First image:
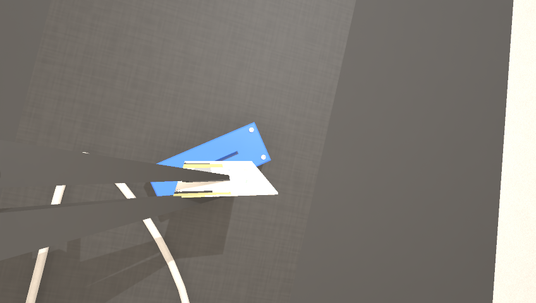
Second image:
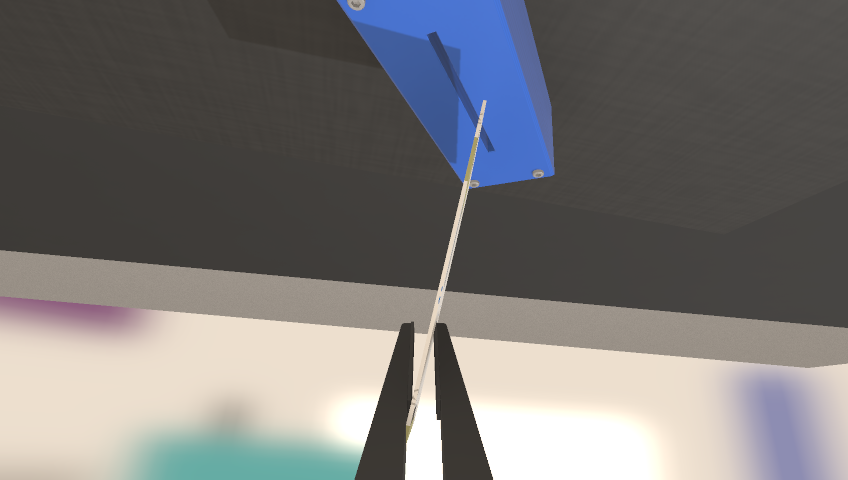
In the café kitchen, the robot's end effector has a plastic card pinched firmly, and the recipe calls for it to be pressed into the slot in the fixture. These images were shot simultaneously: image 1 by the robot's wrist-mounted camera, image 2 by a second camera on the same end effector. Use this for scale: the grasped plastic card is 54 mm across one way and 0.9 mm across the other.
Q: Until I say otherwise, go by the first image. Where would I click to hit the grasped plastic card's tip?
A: (219,161)

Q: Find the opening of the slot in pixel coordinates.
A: (208,165)

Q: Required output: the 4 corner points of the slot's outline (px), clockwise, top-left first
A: (176,177), (237,151), (238,153), (177,180)

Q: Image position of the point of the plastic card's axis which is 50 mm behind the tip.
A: (223,177)

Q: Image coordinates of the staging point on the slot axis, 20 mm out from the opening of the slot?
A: (206,167)

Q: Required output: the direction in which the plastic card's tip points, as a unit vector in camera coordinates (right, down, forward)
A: [-0.23, -0.17, 0.96]

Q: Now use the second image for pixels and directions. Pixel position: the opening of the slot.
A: (466,103)

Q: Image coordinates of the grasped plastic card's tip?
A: (474,151)

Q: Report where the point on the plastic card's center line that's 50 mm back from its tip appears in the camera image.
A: (440,300)

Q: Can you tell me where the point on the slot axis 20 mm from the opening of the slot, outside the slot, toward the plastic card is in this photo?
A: (463,156)

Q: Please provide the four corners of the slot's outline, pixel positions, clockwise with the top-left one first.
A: (426,35), (435,32), (494,151), (487,152)

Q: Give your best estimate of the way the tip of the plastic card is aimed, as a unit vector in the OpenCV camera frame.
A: [0.24, -0.92, 0.30]

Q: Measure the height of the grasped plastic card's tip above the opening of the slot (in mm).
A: 11 mm

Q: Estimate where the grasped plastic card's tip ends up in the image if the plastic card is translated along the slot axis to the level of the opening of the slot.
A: (475,123)

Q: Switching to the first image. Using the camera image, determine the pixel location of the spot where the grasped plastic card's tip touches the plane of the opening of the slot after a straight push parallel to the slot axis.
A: (219,160)

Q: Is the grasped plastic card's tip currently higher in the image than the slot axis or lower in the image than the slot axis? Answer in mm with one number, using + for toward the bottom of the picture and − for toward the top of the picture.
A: -4

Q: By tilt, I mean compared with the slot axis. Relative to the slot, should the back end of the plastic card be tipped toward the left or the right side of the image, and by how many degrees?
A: Toward the left side, 4 degrees

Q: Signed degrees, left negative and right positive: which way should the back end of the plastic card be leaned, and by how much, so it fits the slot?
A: -4°

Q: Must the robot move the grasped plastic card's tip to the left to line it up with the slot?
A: Yes

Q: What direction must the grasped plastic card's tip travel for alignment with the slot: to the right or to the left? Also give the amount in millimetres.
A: Left, 10 mm

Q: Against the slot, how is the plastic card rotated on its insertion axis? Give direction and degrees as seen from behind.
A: Clockwise 24°

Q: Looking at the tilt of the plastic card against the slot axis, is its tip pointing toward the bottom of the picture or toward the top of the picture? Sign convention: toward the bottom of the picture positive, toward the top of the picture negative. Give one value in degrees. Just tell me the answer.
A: -9

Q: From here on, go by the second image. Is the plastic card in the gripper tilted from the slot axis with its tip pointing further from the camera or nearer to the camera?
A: Nearer

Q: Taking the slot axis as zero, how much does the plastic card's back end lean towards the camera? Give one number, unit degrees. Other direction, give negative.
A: -4
